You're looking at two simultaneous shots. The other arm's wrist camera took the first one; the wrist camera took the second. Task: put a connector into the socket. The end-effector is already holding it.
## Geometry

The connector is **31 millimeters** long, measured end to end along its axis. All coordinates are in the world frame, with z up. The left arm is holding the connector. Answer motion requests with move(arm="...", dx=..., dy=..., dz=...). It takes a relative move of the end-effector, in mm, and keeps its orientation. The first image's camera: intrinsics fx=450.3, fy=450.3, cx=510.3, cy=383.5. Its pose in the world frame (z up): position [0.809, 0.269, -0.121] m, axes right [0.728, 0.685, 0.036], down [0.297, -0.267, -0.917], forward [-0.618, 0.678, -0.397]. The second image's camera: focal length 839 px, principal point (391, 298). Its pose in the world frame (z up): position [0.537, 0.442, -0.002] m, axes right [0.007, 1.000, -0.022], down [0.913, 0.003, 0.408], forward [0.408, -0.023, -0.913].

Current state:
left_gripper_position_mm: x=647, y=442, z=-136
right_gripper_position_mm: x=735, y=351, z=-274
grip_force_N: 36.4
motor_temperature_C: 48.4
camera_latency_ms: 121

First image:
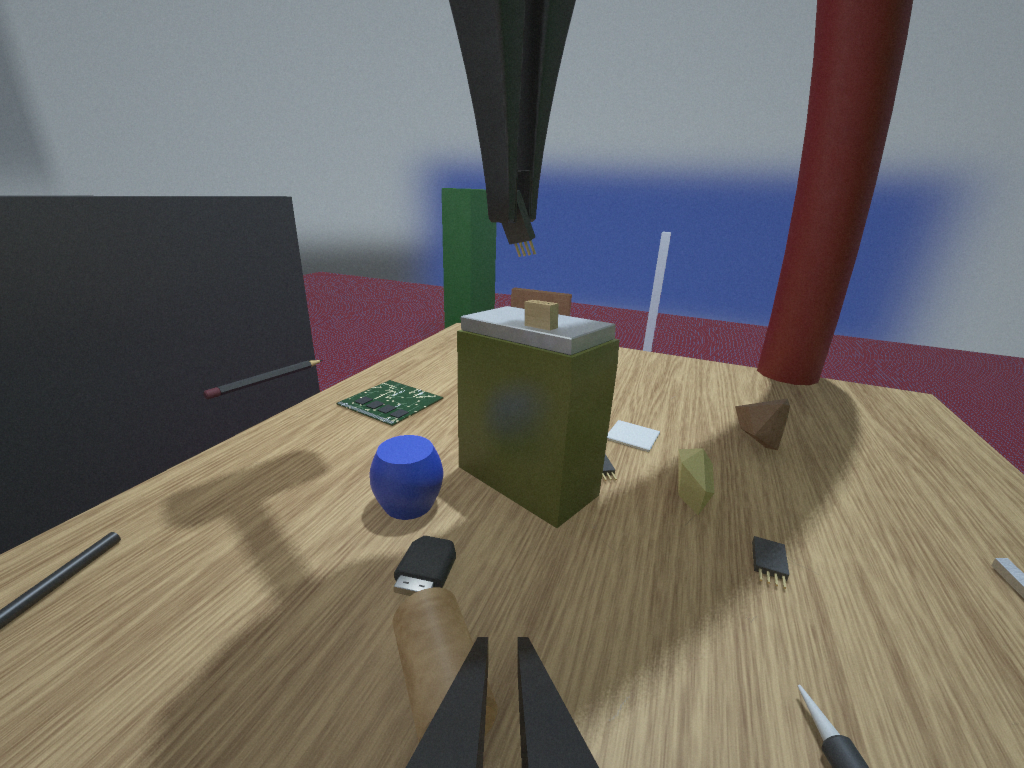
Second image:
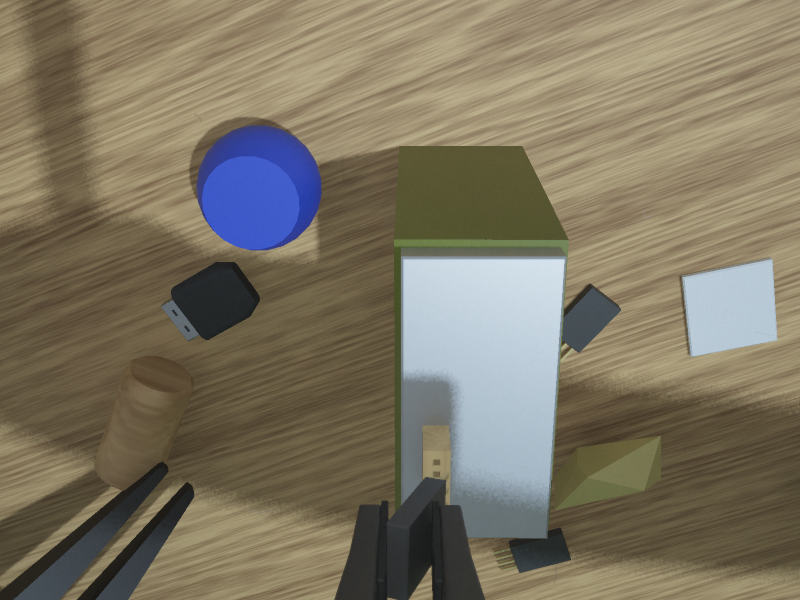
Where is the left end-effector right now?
x=647, y=442, z=-136
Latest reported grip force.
36.4 N
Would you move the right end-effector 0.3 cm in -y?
move(arm="right", dx=0, dy=-3, dz=0)
